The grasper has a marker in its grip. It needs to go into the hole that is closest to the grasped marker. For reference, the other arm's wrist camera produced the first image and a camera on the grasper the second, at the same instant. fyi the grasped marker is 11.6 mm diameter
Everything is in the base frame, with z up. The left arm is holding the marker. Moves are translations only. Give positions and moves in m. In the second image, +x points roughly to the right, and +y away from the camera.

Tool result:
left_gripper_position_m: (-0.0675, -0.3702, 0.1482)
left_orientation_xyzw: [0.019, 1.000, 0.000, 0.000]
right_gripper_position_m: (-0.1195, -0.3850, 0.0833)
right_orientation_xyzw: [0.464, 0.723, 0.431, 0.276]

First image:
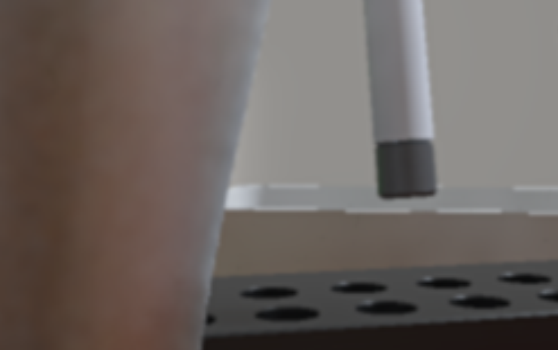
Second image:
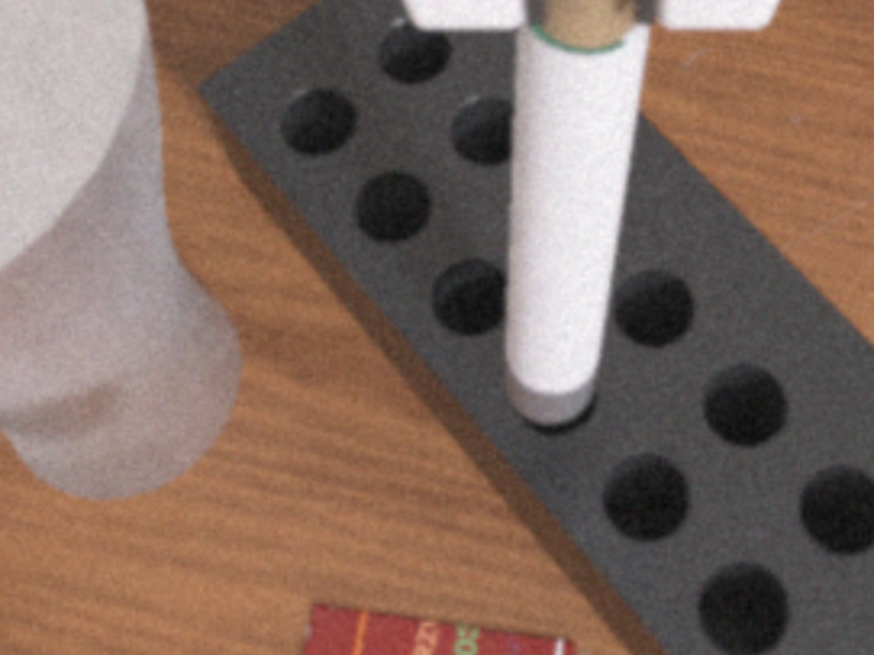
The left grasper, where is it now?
(-0.0675, -0.3702, 0.1482)
